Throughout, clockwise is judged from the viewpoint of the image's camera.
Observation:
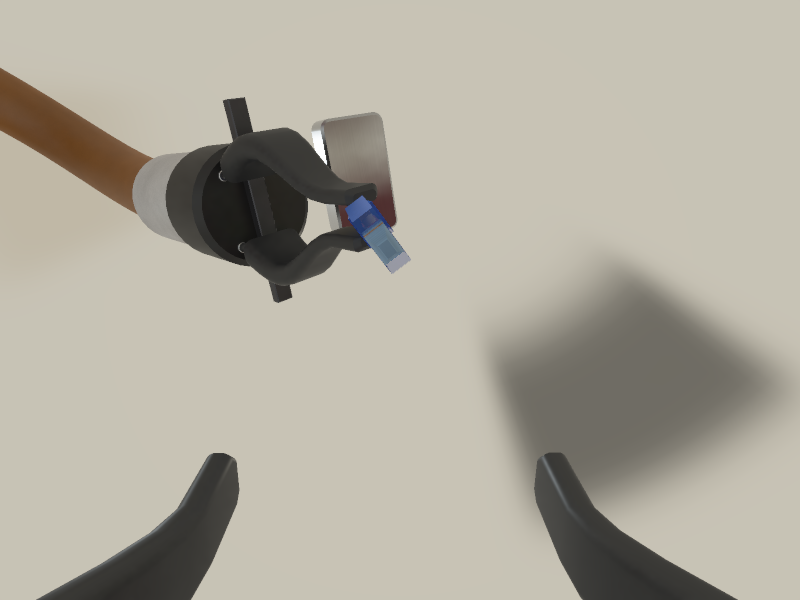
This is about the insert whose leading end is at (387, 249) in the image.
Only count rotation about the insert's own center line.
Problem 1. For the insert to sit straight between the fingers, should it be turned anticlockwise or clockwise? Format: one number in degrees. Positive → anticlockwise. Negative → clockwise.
-27
